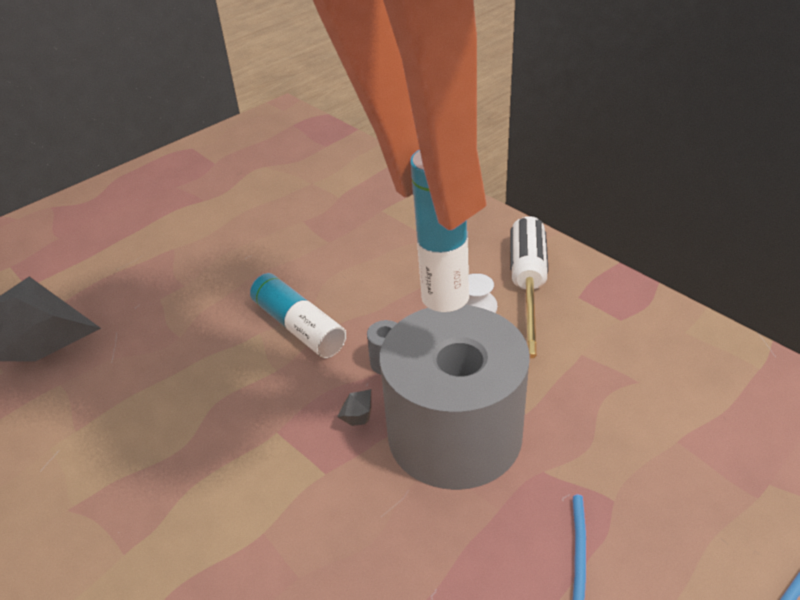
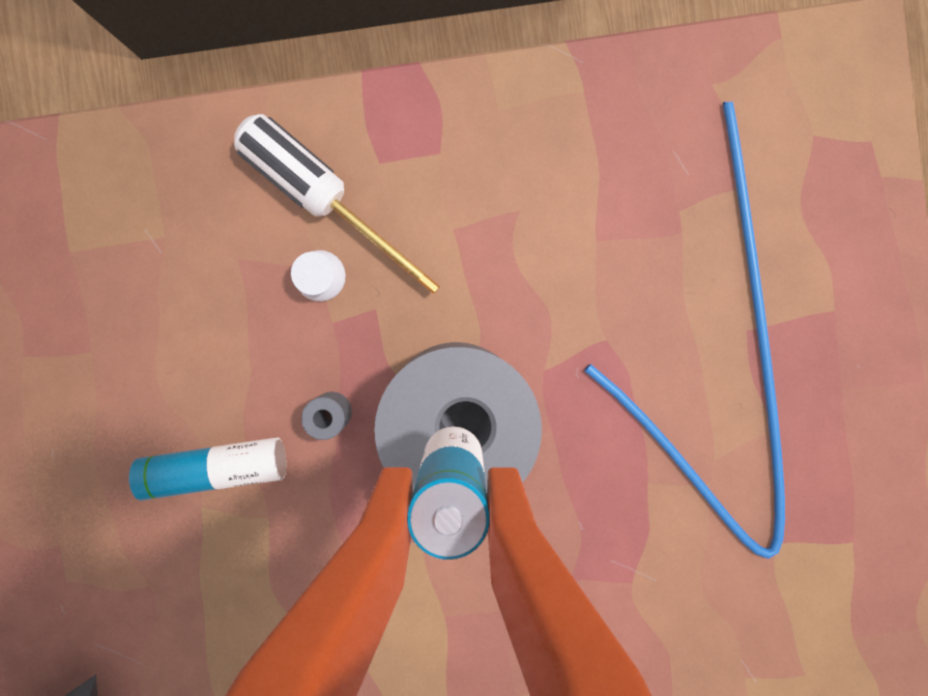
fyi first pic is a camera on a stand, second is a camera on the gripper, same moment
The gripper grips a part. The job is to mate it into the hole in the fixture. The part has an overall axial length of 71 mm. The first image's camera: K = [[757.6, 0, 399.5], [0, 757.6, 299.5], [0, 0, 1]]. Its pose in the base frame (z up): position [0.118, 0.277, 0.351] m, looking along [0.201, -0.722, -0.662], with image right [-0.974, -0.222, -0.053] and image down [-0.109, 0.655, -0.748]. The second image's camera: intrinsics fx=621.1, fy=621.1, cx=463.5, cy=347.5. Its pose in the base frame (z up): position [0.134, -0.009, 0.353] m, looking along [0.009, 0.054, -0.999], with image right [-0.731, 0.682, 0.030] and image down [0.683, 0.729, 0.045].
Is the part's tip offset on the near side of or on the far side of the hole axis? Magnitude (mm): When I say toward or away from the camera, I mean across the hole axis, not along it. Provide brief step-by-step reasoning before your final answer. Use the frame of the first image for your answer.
Tip at (445, 296), hole at (459, 356)
Gap along the axis ≈ 35.5 mm
Pushed straight in, it lands at (446, 352)
Its miss has a component of 3.5 px to the far side
Scale that way ≈ 1.52 px/mm
Offset = 3.5 / 1.52 = 2.3 mm
Answer: Far side, 2.3 mm
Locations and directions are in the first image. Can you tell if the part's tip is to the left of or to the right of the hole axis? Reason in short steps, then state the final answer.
Tip at (445, 296), hole at (459, 356)
Gap along the axis ≈ 35.5 mm
Pushed straight in, it lands at (446, 352)
Its miss has a component of 13.6 px left
Scale that way ≈ 2.12 px/mm
Offset = 13.6 / 2.12 = 6.4 mm
Answer: Left
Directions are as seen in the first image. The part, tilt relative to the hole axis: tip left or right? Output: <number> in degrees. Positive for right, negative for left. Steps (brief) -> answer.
Tip at (445, 296)
30 mm back along its center line: (442, 242)
If it were straight, that would be at (444, 242)
The difference has a component of 2.1 px left
At about 2.4 px/mm, that's 2.1 / 2.4 = 0.9 mm
Its tail end leans asin(0.9 / 30) = 2° that way, so its tip points right
Answer: 2
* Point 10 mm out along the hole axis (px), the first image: (459, 341)
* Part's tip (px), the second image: (453, 455)
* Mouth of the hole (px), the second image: (465, 427)
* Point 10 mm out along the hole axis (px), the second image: (466, 432)
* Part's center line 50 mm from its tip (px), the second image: (450, 496)
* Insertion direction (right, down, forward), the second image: [-0.03, -0.05, 1.00]
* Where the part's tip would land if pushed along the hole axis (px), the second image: (452, 436)
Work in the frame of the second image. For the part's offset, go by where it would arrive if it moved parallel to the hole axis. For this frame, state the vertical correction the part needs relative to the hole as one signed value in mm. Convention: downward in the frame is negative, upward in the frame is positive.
+3.7 mm
